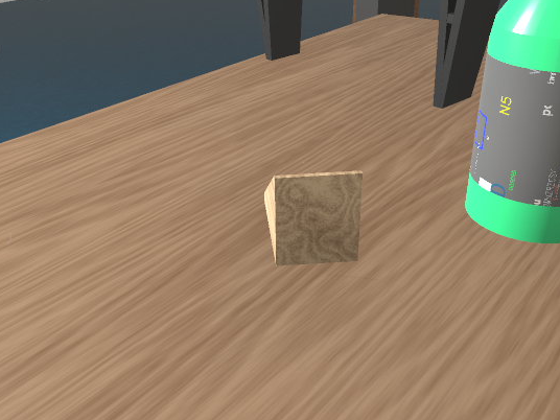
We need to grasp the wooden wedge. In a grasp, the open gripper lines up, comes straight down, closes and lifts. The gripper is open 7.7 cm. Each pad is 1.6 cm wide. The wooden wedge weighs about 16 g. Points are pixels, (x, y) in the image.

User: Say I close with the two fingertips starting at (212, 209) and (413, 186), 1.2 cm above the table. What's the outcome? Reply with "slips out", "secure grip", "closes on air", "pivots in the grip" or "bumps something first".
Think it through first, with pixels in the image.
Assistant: Way in: clear.
The fingers overlap it by 1.3 cm from their tips.
Width at the pads: 2.9 cm
Once gripped, the pads press on it head-on.
Weight: about 16 g
Center of mass: (309, 209), 0.6 cm horizontally from the middle of where it's gripped
The pads can hold that.
Answer: secure grip
